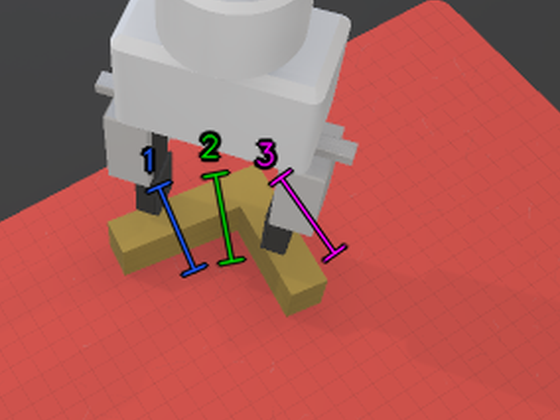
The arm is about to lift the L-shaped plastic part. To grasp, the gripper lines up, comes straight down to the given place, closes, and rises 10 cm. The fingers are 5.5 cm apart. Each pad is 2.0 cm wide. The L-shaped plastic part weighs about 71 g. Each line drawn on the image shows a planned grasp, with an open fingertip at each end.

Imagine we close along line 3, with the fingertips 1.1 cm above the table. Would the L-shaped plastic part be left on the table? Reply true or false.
true
